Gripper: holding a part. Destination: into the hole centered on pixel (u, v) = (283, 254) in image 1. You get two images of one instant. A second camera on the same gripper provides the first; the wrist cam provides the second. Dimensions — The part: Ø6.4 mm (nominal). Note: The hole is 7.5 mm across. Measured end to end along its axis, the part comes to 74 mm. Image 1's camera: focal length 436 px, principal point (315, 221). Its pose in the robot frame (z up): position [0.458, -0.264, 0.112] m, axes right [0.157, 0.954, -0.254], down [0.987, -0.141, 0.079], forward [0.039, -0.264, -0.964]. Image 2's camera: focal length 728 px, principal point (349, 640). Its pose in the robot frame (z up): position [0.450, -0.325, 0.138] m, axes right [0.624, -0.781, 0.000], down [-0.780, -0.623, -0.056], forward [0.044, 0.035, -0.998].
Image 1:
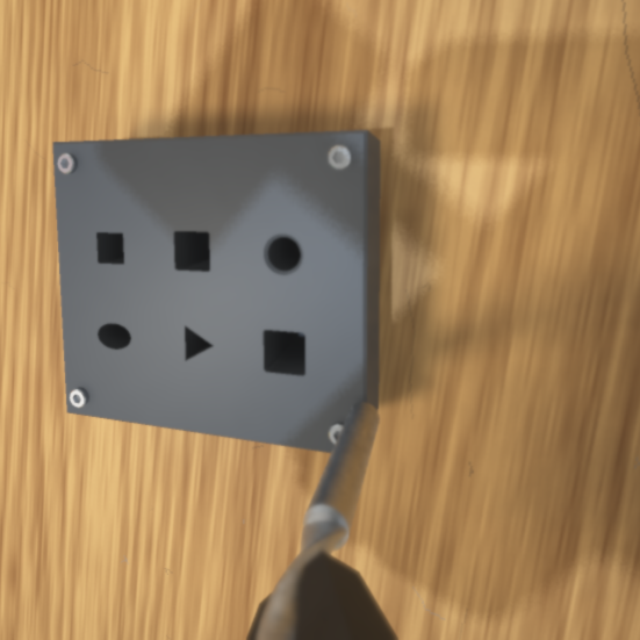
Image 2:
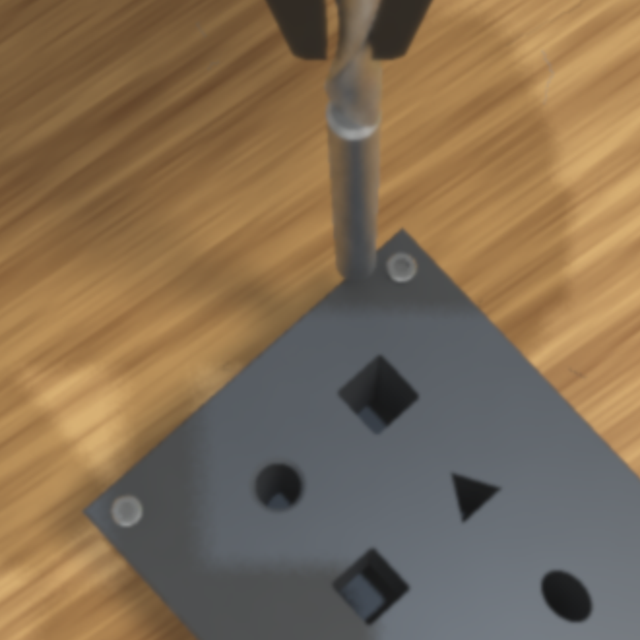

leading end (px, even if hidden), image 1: (364, 415)
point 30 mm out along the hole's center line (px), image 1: (217, 285)
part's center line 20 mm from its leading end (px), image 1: (344, 473)
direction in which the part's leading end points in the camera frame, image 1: [0.27, -0.04, 0.96]
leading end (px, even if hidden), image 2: (355, 263)
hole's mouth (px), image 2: (277, 484)
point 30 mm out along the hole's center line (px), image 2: (252, 416)
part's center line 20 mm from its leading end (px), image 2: (354, 182)
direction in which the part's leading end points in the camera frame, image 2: [0.02, 0.02, 1.00]
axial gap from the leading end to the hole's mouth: 0.1 cm
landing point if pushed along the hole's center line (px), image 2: (355, 267)
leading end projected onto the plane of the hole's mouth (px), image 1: (365, 413)
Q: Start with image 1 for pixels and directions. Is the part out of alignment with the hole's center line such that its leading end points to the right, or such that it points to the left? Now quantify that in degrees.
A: 1° right
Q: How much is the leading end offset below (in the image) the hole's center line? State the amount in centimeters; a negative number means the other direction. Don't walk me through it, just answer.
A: 3.3
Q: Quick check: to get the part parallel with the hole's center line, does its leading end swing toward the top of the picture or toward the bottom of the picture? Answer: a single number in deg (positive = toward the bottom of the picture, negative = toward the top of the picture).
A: -2
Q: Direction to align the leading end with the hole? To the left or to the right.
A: left
